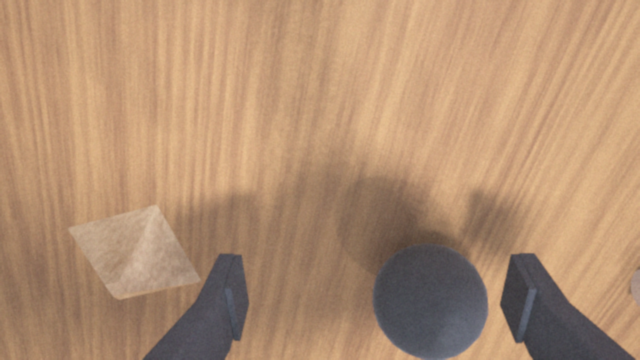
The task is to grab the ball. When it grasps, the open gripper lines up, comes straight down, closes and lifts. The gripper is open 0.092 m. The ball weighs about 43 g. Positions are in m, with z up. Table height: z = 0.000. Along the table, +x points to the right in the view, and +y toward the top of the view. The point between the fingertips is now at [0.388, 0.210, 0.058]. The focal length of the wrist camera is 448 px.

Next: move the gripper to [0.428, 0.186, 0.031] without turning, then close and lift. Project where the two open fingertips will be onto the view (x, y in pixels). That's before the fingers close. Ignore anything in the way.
[351, 281] and [567, 281]

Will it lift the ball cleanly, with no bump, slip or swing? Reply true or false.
true
